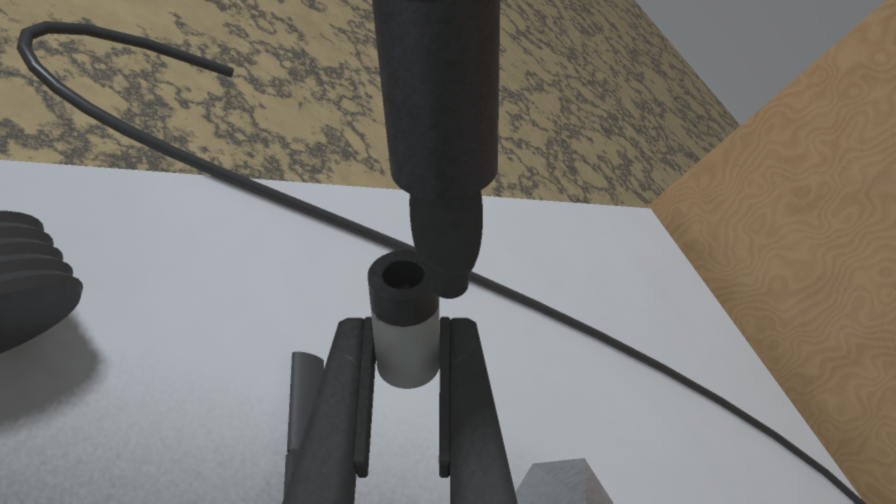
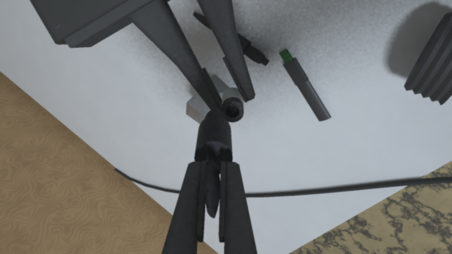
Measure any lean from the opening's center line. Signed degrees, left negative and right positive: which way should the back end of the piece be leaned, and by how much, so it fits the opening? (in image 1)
+2°
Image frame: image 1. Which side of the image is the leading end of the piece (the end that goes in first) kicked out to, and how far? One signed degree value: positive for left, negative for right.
-2°
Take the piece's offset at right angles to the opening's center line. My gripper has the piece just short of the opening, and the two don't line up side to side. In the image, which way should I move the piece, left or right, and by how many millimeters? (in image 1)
Left, 7.5 mm
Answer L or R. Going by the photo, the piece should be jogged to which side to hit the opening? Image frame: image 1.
L
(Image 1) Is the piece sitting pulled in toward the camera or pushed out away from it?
Pulled in toward the camera, 4.4 mm.
